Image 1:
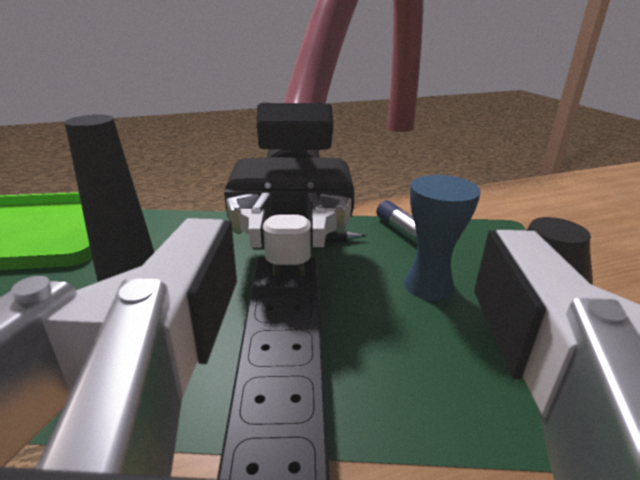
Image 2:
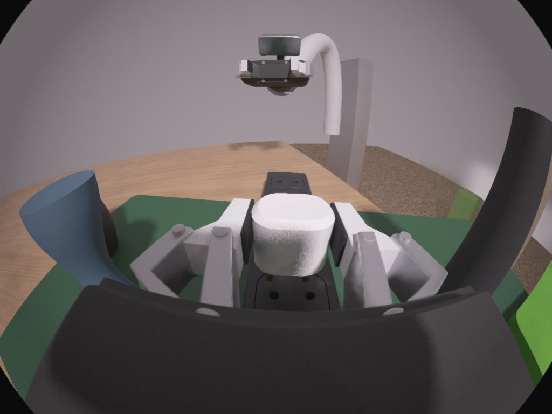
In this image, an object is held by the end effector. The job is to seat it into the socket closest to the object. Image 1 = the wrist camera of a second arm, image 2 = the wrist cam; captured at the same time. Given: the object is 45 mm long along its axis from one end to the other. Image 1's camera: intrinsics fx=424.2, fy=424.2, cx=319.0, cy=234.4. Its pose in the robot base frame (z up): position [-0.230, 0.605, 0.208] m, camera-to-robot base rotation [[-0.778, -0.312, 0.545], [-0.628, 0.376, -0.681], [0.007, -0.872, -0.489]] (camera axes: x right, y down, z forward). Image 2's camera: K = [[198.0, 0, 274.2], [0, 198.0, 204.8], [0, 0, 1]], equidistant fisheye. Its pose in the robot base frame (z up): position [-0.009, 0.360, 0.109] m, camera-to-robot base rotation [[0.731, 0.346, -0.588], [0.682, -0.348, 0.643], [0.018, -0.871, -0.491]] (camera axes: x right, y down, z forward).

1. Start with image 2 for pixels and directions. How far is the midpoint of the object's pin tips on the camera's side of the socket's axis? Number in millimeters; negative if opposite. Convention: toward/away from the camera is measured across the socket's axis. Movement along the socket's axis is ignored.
-6.4
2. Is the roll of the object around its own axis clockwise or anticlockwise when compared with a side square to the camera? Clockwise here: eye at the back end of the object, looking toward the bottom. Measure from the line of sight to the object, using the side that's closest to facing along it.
anticlockwise
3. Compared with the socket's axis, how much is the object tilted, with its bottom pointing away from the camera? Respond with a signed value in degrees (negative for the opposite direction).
0
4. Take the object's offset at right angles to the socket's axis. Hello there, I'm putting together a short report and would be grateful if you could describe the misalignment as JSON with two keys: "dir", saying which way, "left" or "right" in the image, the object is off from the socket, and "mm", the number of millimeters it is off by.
{"dir": "left", "mm": 3.5}
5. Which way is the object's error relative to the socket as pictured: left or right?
Left
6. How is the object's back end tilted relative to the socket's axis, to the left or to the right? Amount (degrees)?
0 deg
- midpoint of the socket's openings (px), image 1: (285, 275)
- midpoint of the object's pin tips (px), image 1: (288, 275)
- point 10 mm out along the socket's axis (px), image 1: (285, 264)
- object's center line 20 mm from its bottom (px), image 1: (287, 252)
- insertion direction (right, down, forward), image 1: [-0.01, 0.87, 0.49]
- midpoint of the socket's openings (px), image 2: (292, 295)
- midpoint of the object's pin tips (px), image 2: (287, 279)
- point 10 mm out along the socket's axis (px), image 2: (293, 284)
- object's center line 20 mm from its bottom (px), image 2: (289, 252)
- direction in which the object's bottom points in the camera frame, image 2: [-0.02, 0.87, 0.49]
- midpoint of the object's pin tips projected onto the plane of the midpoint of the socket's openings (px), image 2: (286, 285)
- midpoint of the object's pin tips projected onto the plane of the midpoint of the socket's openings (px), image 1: (288, 280)
